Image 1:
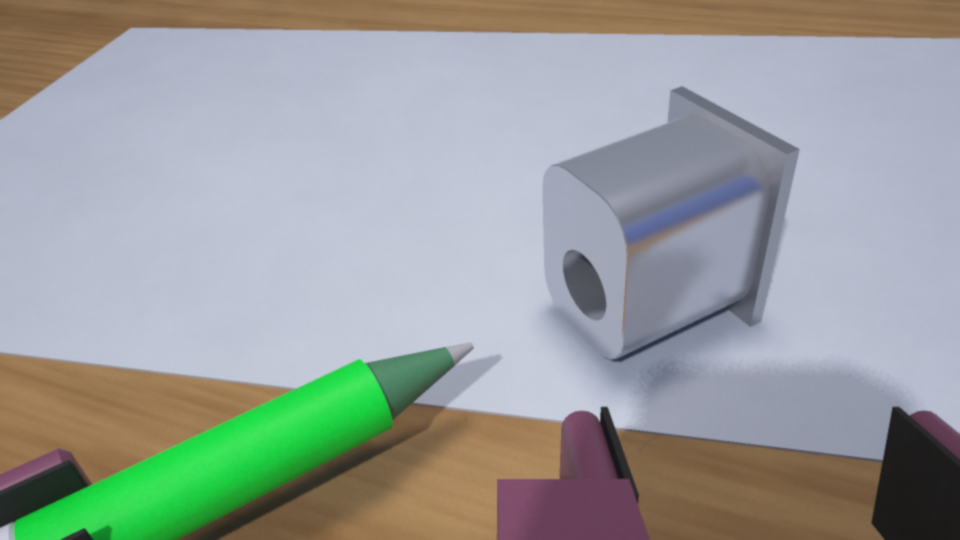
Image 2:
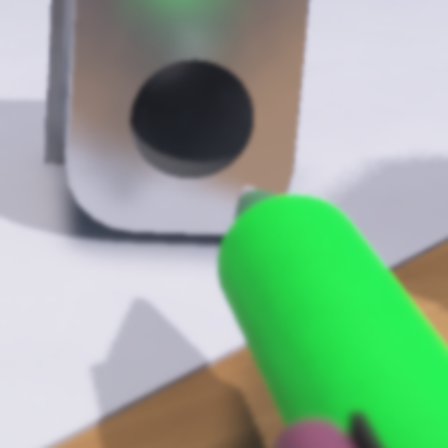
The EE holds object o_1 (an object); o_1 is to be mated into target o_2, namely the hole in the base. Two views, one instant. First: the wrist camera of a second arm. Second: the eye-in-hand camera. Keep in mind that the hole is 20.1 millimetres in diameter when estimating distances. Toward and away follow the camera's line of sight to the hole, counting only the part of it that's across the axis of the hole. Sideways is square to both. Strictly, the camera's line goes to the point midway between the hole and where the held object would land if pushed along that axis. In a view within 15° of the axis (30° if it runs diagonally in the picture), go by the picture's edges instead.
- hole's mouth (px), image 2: [192, 120]
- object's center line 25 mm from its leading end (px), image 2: [286, 258]
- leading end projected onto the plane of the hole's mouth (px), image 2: [215, 120]
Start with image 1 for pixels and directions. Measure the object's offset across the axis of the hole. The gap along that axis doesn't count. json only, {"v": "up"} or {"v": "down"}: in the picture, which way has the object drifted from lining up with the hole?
{"v": "down"}
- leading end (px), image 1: [471, 345]
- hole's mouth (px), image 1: [583, 285]
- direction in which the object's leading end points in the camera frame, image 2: [0.00, -0.30, 0.95]
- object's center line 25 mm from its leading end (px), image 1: [381, 390]
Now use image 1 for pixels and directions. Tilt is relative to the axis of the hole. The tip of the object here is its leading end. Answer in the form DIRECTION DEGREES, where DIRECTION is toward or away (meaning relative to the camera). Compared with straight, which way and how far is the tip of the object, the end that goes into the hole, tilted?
away 2
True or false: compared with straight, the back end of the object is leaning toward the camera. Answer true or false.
true
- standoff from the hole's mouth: 35.6 mm
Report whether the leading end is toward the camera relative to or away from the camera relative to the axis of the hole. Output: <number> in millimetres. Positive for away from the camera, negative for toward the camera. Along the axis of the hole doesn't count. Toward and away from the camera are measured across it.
-2.6
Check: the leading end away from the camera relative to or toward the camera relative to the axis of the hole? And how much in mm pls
2.6 mm toward
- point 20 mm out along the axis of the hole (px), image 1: [518, 313]
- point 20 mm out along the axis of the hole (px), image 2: [206, 157]
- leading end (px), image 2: [246, 192]
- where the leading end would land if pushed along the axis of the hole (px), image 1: [592, 293]
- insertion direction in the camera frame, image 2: [0.06, -0.30, 0.95]
